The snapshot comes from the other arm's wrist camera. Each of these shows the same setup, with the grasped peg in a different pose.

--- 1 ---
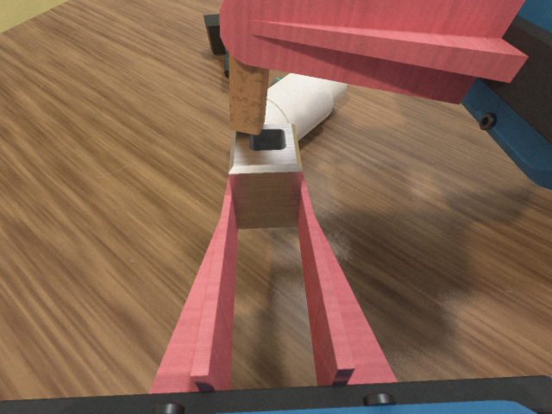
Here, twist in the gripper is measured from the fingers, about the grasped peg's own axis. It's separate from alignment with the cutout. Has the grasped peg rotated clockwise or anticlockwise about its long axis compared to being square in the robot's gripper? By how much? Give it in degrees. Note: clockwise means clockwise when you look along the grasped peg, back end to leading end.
clockwise, 13°
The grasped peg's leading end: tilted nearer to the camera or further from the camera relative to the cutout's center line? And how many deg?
further, 1°
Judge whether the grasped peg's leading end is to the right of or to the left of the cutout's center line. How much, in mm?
left, 6.5 mm
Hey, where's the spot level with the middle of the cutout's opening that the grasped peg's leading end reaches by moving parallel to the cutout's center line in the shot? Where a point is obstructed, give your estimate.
(248, 127)
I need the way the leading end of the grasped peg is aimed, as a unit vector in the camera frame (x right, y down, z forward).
[-0.10, 0.65, 0.75]

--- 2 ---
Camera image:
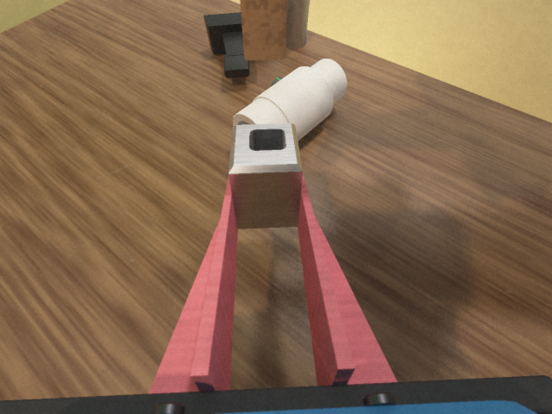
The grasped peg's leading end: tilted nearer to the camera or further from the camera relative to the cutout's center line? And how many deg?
0°
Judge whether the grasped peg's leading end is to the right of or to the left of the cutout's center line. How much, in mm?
0.0 mm
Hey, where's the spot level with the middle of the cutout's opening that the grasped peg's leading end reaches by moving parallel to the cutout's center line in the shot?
(267, 139)
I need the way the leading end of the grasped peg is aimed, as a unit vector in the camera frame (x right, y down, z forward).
[0.01, 0.66, 0.75]

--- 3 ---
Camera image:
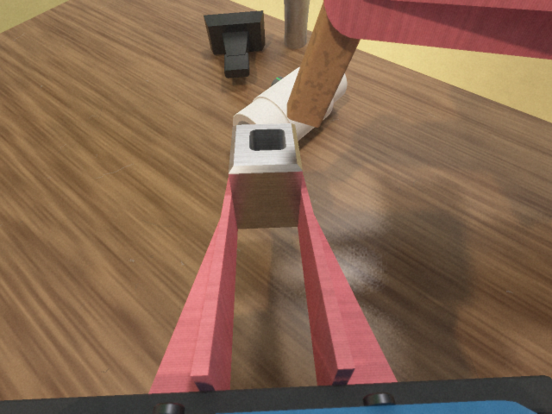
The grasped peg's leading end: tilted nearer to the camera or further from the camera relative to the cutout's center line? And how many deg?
nearer, 2°
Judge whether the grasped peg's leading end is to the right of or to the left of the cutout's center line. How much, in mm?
right, 11.4 mm
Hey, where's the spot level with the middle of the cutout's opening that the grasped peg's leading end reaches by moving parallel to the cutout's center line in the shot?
(301, 138)
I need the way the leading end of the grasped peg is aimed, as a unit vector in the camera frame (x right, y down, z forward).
[-0.29, 0.65, 0.70]

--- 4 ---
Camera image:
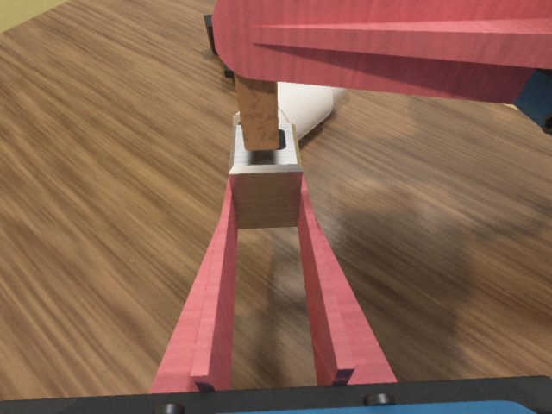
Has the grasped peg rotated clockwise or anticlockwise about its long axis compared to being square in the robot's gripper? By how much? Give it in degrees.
0°
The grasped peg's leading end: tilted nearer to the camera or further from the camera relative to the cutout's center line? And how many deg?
further, 3°
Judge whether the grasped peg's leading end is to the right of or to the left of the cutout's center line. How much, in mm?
left, 1.9 mm
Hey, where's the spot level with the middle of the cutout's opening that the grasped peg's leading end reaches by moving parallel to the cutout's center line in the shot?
(262, 148)
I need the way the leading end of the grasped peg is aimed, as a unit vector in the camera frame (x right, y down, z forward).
[0.04, 0.63, 0.78]
